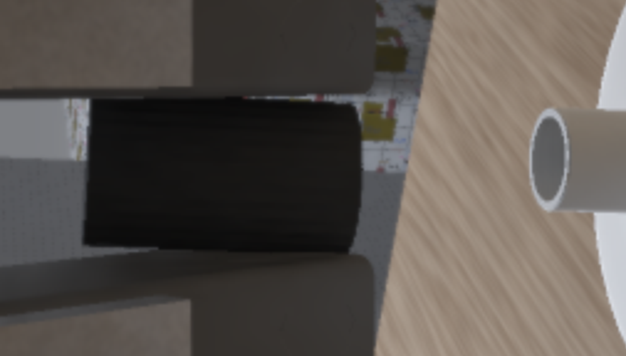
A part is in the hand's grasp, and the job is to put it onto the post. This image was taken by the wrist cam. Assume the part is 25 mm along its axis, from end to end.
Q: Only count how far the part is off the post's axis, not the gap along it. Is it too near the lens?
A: No

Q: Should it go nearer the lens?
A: Yes

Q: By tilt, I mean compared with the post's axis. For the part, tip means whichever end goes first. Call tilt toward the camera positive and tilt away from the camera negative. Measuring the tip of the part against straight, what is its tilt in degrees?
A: +4.0°

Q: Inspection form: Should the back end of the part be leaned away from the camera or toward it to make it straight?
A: The back end should be leaned 4.0° toward the camera.

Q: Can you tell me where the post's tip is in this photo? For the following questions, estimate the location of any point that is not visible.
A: (548, 158)

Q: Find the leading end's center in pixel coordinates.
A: (347, 179)

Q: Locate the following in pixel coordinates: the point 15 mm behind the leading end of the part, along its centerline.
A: (194, 172)

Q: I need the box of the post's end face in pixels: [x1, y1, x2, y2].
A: [528, 106, 569, 210]

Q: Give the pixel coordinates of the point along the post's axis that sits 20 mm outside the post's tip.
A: (352, 150)

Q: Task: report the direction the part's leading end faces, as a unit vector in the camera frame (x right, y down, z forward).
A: [0.98, 0.05, 0.17]

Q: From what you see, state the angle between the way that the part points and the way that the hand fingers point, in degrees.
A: 35.5

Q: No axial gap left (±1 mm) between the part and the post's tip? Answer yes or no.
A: No

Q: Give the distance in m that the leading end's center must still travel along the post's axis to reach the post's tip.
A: 0.019 m

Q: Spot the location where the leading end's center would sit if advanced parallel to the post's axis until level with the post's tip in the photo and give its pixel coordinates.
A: (531, 185)
